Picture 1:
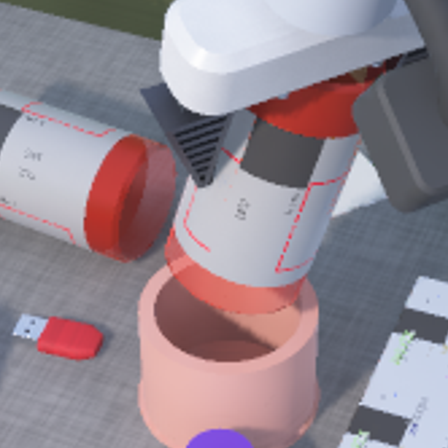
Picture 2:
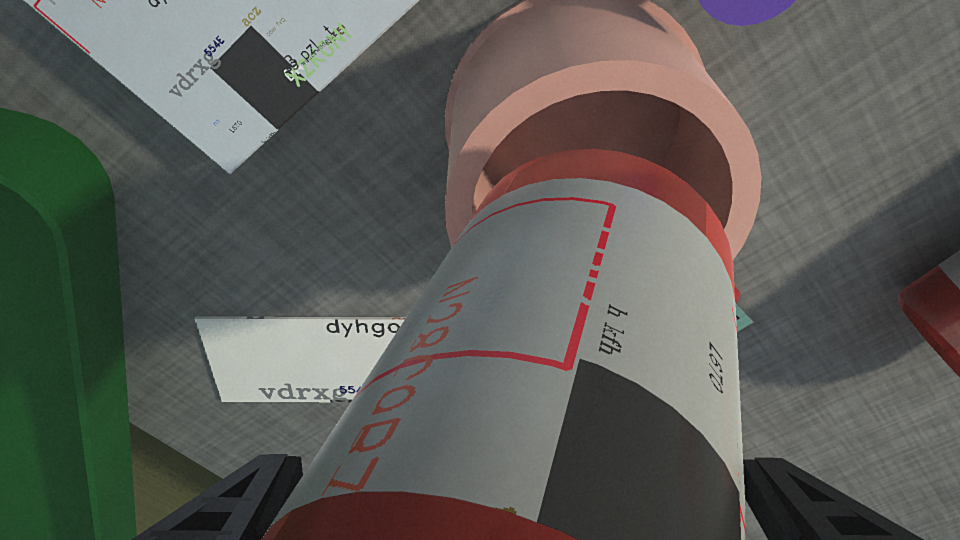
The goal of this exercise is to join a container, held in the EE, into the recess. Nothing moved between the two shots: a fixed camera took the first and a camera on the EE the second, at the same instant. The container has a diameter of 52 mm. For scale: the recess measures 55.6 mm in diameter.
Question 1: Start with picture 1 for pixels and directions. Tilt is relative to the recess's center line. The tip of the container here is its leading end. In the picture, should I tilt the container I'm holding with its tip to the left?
No
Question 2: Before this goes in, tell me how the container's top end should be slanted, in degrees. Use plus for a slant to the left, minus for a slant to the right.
+16°
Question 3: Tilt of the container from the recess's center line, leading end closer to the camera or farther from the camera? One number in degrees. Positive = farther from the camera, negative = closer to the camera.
-5
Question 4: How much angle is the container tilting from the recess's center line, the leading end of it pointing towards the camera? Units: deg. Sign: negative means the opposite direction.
+5
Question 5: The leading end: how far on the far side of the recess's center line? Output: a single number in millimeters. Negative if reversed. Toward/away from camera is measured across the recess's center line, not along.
+4.2
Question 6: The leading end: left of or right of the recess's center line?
Right
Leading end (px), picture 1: (232, 270)
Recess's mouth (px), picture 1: (228, 308)
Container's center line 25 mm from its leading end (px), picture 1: (251, 218)
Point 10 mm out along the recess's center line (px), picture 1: (228, 289)
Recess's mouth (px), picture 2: (600, 214)
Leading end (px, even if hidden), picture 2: (593, 268)
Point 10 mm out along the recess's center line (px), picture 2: (607, 240)
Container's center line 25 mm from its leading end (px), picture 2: (572, 343)
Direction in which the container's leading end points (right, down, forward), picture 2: [0.29, -0.51, 0.81]
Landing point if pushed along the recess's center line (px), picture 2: (583, 226)
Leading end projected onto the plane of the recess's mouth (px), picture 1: (232, 300)
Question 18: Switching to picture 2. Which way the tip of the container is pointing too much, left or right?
It points too much to the right.
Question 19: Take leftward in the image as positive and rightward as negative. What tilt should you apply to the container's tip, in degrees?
15°
